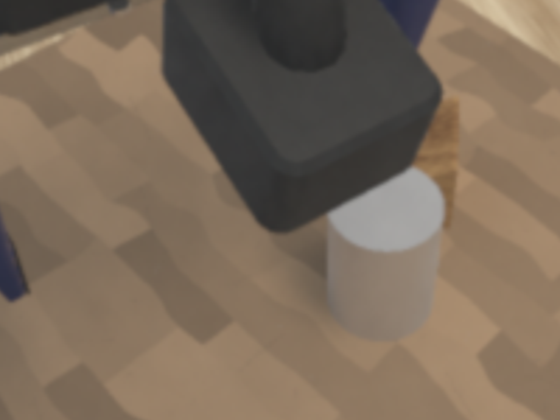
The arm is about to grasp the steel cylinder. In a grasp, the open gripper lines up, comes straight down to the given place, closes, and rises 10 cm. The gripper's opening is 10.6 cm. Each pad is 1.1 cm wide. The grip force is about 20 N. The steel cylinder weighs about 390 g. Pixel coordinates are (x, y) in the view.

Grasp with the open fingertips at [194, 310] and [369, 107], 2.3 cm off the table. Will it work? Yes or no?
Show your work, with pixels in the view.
Way in: clear.
Between the pads: nothing. They close 1.5 cm to the side of it.
Answer: No
